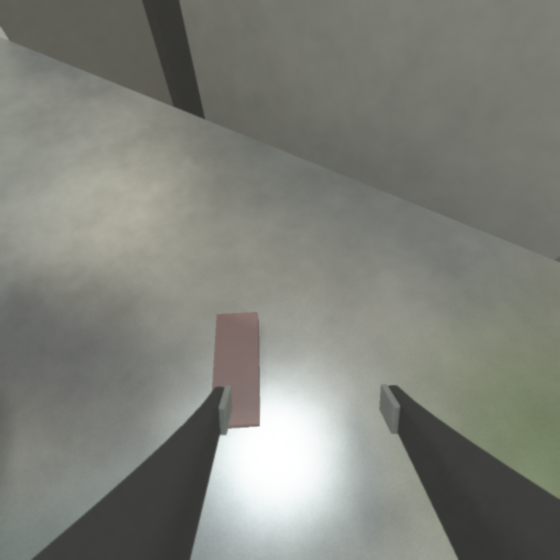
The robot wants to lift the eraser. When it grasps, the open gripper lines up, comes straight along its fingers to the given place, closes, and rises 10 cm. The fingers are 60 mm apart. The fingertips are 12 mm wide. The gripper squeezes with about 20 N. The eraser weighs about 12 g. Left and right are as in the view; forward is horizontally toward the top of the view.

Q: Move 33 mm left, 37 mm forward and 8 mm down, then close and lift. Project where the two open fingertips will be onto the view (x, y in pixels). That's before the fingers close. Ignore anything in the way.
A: (174, 322) and (295, 321)

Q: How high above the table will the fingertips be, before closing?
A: 24 mm

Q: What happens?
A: The fingers miss it, and close on air.
